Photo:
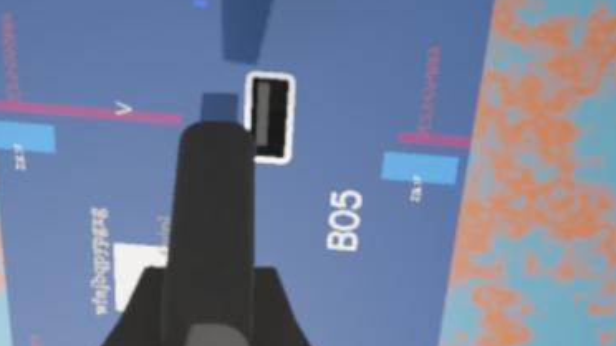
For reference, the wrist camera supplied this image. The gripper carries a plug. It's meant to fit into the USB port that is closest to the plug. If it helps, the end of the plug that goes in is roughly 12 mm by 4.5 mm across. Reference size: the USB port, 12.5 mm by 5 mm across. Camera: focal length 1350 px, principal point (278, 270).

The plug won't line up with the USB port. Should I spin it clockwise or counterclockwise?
Spin it 2° clockwise.
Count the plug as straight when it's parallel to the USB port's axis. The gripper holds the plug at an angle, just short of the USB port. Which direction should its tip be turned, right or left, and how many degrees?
Right, 4 degrees
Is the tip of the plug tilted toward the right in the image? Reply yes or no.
no
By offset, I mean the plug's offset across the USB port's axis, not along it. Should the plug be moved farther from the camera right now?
Yes
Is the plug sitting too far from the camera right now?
No
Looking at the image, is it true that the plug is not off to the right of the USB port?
Yes
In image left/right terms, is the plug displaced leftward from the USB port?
Yes
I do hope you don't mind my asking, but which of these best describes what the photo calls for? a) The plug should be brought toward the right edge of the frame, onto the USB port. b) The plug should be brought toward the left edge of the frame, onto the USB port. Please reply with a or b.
a
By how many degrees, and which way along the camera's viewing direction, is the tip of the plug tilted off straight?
4° away from the camera
